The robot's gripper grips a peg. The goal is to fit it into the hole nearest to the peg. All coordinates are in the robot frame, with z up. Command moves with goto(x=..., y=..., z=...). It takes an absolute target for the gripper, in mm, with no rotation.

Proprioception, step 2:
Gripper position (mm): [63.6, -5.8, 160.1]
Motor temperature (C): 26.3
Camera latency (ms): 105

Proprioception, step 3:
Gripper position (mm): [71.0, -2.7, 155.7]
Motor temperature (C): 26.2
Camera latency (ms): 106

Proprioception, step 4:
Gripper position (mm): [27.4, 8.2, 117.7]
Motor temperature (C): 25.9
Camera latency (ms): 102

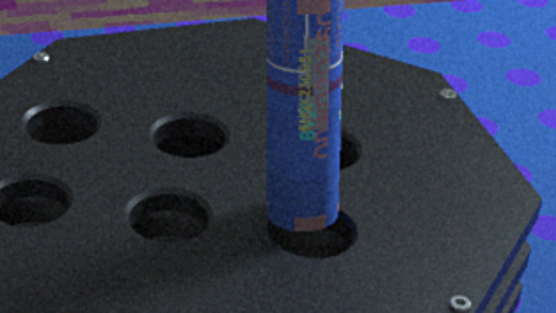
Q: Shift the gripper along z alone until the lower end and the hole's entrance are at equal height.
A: goto(x=27.4, y=8.2, z=116.4)
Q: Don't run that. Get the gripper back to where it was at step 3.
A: goto(x=71.0, y=-2.7, z=155.7)
